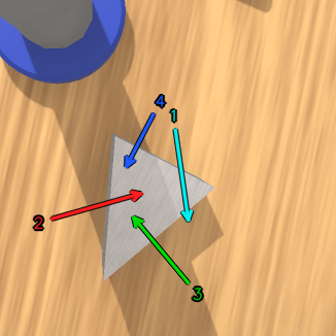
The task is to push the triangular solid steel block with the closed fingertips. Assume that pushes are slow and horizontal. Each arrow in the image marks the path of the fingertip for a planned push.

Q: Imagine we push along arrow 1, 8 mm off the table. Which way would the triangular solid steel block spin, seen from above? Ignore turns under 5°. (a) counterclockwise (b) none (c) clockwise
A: c

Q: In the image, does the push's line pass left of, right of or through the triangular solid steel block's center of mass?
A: Right of it

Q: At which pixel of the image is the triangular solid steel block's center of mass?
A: (140, 195)

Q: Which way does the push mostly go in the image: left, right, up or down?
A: down

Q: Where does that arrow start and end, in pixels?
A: From (175, 129) to (188, 219)
